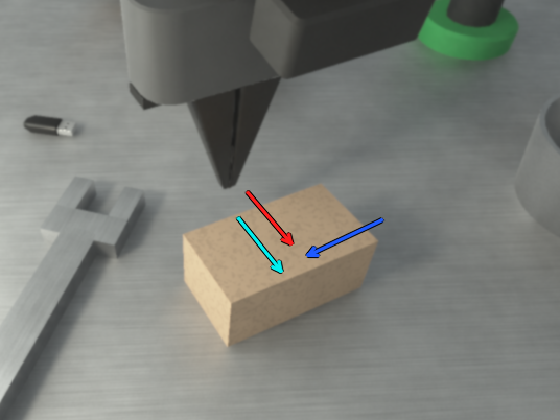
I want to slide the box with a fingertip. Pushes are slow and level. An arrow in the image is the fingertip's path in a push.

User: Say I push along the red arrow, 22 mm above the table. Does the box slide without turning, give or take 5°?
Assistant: No
